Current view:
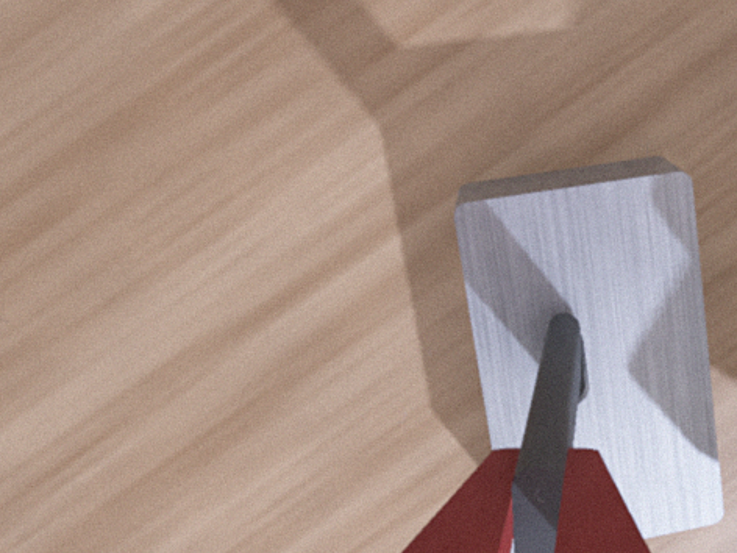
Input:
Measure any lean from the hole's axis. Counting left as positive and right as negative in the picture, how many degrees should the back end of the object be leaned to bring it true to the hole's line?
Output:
-10°
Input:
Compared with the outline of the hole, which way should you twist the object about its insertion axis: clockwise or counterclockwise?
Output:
Twist it counterclockwise.
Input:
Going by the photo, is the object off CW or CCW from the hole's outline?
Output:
It's off 6° CW.
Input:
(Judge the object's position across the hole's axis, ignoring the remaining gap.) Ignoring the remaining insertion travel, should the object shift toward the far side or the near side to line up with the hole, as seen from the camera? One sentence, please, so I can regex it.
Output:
It should shift toward the far side.
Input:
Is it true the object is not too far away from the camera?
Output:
Yes
